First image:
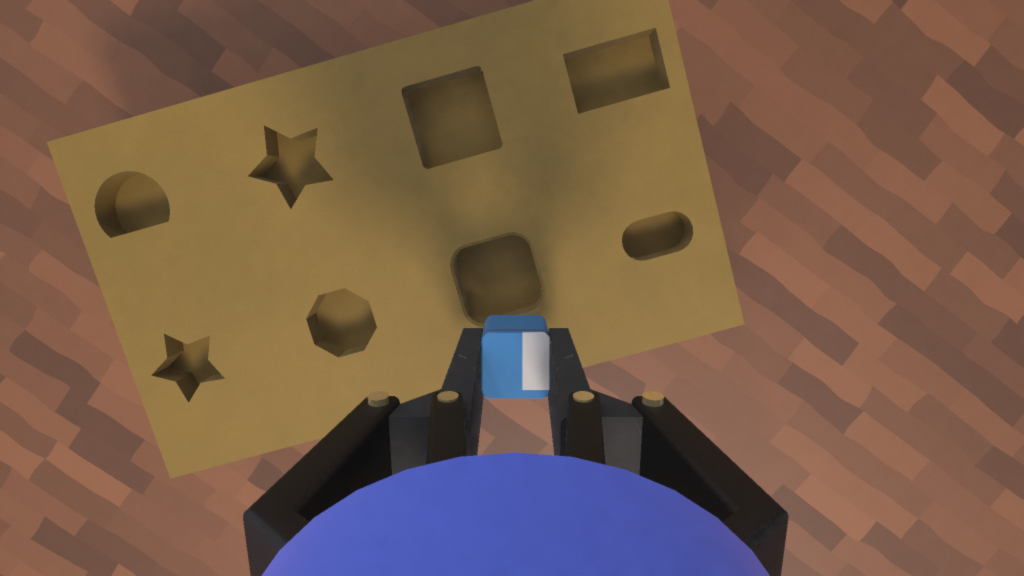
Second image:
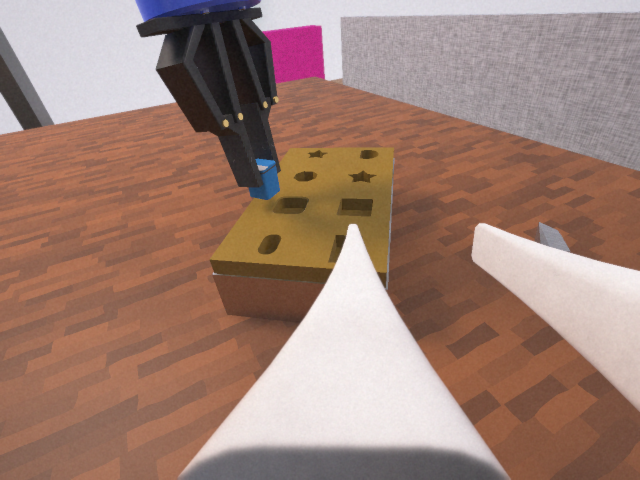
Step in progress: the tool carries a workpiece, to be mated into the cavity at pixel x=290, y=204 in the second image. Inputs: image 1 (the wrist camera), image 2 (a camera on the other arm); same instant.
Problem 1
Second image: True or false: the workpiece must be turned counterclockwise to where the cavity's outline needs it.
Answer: True
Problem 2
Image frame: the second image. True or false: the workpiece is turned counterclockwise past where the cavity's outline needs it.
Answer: False
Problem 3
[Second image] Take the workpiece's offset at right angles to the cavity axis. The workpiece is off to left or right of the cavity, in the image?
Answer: Left
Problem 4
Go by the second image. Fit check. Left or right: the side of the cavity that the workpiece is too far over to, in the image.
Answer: Left
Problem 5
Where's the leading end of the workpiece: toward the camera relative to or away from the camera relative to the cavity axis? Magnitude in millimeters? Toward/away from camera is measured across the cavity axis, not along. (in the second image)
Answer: 7.2 mm away
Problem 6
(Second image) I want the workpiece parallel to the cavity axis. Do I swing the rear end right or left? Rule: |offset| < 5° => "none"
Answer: none
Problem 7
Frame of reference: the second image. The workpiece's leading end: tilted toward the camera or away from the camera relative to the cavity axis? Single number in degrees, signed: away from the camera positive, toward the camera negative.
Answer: 0
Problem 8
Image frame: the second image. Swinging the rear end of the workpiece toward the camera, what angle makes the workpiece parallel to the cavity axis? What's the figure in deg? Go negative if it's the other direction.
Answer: 0
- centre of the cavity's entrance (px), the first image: (498, 279)
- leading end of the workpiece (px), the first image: (515, 344)
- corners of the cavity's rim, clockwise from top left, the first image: (448, 252), (525, 230), (547, 307), (470, 328)
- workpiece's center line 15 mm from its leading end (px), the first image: (515, 356)
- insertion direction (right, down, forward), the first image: [0.00, -0.13, 0.99]
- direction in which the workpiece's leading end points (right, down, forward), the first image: [0.00, -0.13, 0.99]
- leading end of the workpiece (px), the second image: (265, 193)
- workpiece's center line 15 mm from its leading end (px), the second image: (262, 176)
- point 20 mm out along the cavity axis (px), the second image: (287, 183)
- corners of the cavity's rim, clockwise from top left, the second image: (280, 196), (309, 197), (301, 213), (270, 212)
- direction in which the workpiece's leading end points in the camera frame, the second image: [0.08, 0.80, 0.59]
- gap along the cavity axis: 10.4 mm
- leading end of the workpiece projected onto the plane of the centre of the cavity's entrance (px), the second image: (267, 204)
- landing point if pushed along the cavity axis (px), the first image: (515, 337)
